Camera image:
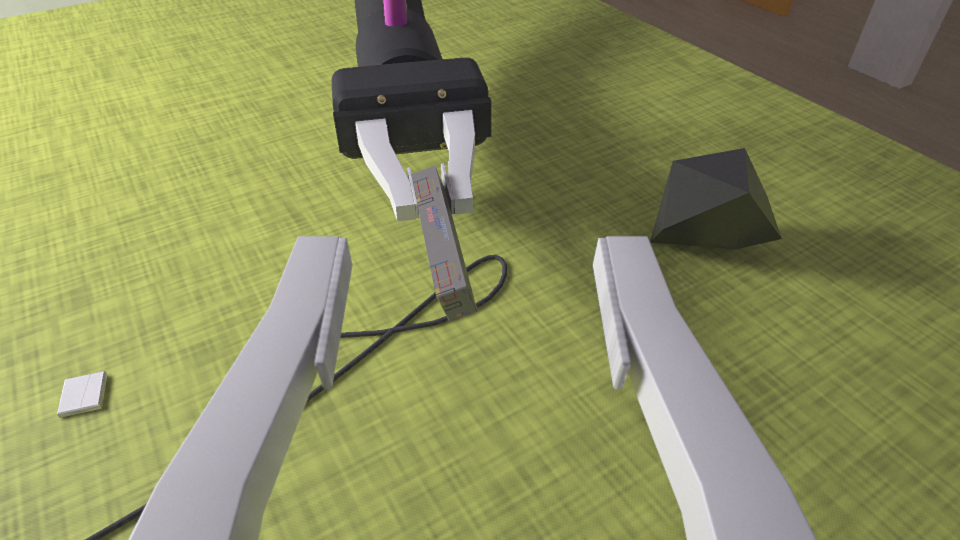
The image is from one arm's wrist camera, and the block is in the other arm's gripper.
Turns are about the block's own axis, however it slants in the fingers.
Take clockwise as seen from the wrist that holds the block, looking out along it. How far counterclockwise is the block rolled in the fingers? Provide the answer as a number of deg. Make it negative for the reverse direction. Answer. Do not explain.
-16

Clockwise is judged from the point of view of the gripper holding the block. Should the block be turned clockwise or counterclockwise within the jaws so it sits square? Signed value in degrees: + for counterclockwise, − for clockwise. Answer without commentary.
16
